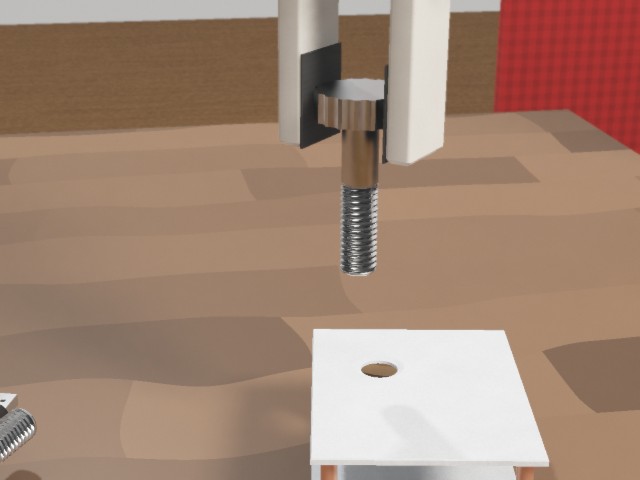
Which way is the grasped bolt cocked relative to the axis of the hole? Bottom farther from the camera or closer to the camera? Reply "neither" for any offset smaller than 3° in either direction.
neither
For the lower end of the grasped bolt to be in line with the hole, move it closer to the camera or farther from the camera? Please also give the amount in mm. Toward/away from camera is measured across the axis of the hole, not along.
1.9 mm farther
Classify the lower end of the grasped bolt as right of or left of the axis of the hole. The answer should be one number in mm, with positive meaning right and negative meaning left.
-7.7
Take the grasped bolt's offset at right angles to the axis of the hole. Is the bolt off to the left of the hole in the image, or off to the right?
It's off to the left.
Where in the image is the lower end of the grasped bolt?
(358, 269)
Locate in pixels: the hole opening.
(379, 366)
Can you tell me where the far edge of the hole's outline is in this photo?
(379, 357)
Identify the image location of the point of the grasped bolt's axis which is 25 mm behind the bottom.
(359, 195)
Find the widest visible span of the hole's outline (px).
37
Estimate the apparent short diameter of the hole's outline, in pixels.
17
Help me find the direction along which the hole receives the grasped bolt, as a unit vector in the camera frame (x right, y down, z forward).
[0.00, 0.93, 0.36]
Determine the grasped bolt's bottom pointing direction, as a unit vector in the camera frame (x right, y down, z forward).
[0.00, 0.93, 0.36]
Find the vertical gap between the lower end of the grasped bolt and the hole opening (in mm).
35.5
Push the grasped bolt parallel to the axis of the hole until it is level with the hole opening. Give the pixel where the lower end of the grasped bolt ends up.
(356, 368)
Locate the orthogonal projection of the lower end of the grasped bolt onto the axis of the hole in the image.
(381, 267)
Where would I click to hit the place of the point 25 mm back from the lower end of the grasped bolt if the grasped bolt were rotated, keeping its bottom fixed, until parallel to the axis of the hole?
(359, 195)
